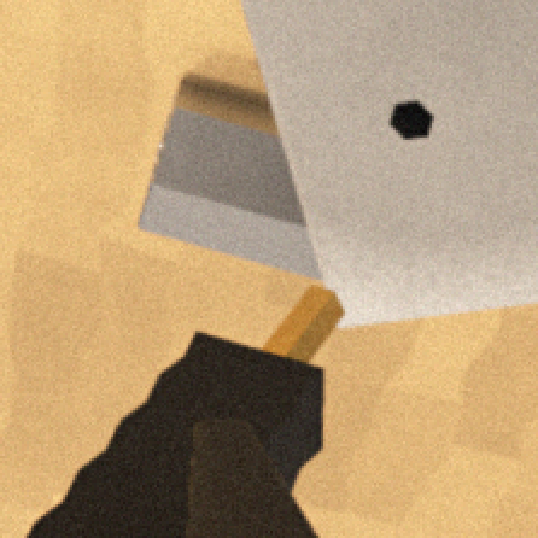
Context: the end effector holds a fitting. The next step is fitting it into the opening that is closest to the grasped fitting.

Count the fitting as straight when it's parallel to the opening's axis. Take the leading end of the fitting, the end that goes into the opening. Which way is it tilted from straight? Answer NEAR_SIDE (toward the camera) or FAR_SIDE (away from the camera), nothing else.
NEAR_SIDE
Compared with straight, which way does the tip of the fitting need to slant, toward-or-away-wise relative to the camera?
Away from the camera
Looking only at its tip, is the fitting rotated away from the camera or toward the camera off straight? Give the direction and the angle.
Toward the camera, 6°
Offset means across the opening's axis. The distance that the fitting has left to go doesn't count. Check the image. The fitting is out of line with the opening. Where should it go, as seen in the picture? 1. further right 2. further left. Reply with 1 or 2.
1
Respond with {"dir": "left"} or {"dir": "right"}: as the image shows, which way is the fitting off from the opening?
{"dir": "left"}
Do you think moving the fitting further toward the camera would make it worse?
Yes
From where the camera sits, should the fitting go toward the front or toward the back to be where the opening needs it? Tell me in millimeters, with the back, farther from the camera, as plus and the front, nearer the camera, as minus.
+3 mm
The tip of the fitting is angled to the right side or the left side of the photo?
It is angled to the right side.
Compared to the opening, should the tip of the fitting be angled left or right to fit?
Left.
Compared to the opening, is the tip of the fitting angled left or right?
Right.
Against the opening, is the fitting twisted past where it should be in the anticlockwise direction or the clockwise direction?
clockwise
